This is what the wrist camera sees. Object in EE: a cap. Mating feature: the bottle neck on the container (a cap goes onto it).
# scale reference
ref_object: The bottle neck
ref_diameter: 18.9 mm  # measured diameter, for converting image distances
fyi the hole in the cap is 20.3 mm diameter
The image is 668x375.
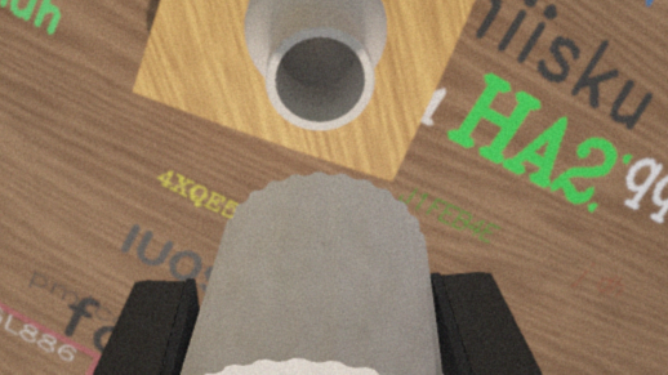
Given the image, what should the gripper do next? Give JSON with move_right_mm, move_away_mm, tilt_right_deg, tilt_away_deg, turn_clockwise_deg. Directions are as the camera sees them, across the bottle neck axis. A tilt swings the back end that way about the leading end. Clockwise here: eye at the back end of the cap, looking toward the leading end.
{"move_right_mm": 1.2, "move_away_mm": -12.1, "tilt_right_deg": 5, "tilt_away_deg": -5, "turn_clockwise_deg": 0}
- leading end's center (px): (323, 257)
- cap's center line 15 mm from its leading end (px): (316, 343)
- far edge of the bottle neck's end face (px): (323, 131)
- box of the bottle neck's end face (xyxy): [265, 27, 375, 131]
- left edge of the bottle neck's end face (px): (265, 84)
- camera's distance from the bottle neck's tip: 10.5 cm
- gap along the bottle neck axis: 34.2 mm
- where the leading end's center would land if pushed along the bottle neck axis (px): (317, 145)
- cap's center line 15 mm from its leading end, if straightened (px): (327, 335)
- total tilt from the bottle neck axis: 7 deg
